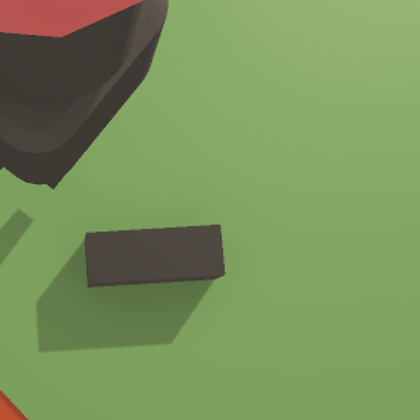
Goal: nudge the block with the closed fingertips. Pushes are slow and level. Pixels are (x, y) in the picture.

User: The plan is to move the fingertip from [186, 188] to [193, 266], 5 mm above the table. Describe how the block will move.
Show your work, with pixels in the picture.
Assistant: In the picture, it goes mostly down.
The center of mass is at [152, 256].
The push's line passes right of the center of mass.
Pushing down, right of the center of mass, turns it clockwise.
Answer: It slides, and turns clockwise by about 35° (seen from above).
